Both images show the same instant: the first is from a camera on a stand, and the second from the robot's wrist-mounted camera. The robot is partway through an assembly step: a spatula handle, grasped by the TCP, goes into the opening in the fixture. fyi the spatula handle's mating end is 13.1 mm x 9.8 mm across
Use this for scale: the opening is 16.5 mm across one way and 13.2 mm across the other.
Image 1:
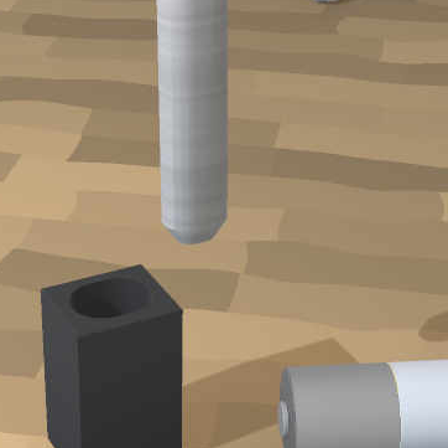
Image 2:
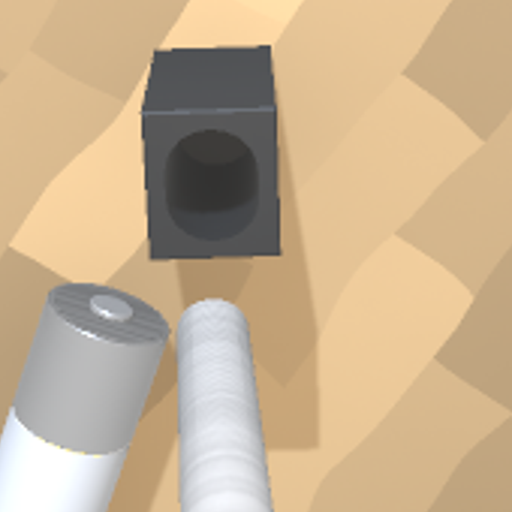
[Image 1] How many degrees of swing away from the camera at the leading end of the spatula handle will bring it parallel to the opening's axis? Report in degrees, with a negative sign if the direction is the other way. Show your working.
Leading end at (194, 236)
30 mm back along its center line: (193, 93)
If it were straight, that would be at (196, 96)
The difference has a component of 2.9 px away from the camera
At about 2.25 px/mm, that's 2.9 / 2.25 = 1.3 mm
Its back end leans asin(1.3 / 30) = 2° that way, so its leading end points towards the camera
Final answer: 2
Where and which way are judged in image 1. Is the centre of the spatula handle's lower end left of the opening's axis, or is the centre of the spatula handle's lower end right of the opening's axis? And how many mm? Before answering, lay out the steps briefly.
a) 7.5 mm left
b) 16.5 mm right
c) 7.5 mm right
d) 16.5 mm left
Leading end at (194, 236), opening at (110, 297)
Gap along the axis ≈ 9.6 mm
Pushed straight in, it lands at (194, 278)
Its miss has a component of 83.5 px right
Scale that way ≈ 5.07 px/mm
Offset = 83.5 / 5.07 = 16.5 mm
Final answer: b
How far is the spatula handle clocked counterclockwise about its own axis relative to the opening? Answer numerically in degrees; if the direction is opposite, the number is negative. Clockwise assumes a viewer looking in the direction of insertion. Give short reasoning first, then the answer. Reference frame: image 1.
Across its leading end, its midline runs from (176, 240) to (212, 232)
Matched to the opening, that would run from (177, 240) to (212, 232)
So it's rolled about 2° clockwise
Final answer: -2
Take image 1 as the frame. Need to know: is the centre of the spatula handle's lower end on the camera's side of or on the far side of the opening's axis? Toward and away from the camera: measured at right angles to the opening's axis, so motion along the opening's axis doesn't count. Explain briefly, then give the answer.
Image 1: leading end at (194, 236), opening at (110, 297)
Image 2: leading end at (211, 331), opening at (212, 185)
Let g be the gap along the axis, d the offset away from image 1's camera, and s the offset to the right in image 1
s ≈ 16.5 mm
In image 1 it looks 11.7 mm out along the axis: 0.85 g + 0.53 d - 0.02 s = 11.7
In image 2 it looks 0.9 mm across the axis (right is positive): 0.94 d - 0.35 s = 0.9
Solving: g = 9.7 mm, d = 7.1 mm
Final answer: Far side
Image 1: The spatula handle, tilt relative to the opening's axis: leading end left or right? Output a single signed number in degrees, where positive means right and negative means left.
1
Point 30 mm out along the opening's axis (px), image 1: (107, 160)
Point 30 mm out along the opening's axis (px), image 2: (208, 266)
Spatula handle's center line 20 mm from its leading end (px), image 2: (217, 398)
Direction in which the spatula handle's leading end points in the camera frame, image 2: [-0.07, -0.31, 0.95]
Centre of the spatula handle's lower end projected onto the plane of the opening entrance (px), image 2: (212, 303)
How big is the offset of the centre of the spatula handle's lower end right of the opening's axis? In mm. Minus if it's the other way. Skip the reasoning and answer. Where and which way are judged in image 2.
0.8
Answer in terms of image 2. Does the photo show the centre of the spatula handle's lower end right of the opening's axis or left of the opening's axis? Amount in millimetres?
0.8 mm right
